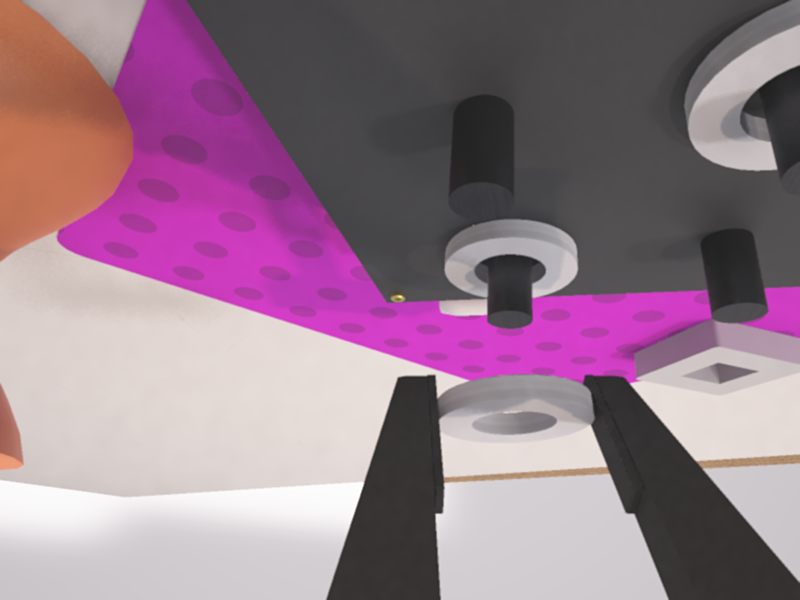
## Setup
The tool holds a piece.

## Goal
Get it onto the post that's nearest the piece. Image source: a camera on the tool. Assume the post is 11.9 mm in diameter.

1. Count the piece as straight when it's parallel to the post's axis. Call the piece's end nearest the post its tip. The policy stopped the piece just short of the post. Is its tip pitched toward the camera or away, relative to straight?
Its tip is pitched away from the camera.

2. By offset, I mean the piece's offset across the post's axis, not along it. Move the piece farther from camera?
Yes

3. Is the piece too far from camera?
No

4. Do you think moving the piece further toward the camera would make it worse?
Yes

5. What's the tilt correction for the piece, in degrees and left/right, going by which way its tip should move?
5° right

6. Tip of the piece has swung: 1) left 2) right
1

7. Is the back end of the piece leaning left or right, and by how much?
Right, 5°
